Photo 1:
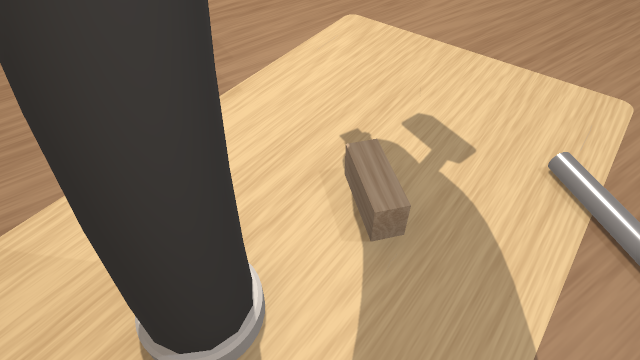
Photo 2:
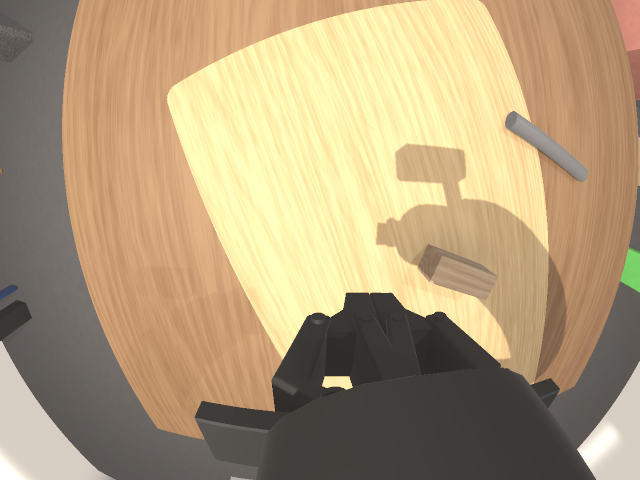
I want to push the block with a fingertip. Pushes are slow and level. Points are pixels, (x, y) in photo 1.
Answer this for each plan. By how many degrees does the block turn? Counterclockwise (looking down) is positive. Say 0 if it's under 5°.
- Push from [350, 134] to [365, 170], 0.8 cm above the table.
0
